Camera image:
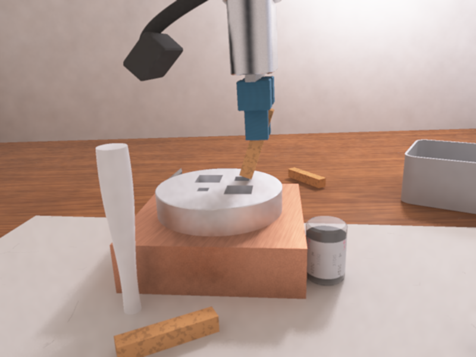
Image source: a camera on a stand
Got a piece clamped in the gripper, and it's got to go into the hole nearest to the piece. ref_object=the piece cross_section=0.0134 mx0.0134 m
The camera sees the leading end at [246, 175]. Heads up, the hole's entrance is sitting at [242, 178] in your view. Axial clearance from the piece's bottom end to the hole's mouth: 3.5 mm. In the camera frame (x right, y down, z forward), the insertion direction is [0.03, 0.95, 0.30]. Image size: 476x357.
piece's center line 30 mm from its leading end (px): [254, 148]
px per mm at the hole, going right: 1.0
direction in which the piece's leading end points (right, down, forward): [-0.28, 0.90, 0.34]
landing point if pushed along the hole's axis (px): [246, 178]
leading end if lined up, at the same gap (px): [242, 175]
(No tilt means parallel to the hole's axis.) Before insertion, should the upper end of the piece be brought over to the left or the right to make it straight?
left
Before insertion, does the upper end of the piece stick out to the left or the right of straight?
right
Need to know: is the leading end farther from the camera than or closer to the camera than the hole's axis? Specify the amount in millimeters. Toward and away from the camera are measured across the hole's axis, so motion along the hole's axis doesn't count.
Can't tell exactly from this view: probably between 10 mm closer and 5 mm farther. A closer look or another angle would help.
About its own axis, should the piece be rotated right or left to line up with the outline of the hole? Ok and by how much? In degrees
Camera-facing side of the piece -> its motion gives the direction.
Hard to tell from this view: somewhere between 7° left and 29° right. A closer look or another angle would help.
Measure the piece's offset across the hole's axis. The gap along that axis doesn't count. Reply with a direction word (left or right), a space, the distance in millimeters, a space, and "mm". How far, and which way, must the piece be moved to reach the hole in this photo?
left 4 mm
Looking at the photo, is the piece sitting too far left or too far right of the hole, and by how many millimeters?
Too far right, 4 mm
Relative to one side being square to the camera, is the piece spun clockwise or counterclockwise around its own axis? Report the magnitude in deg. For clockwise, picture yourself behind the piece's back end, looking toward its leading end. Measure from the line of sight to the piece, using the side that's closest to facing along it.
Can't tell exactly from this view: probably between 19° clockwise and 17° counterclockwise. I'd look again from closer, or from another side.
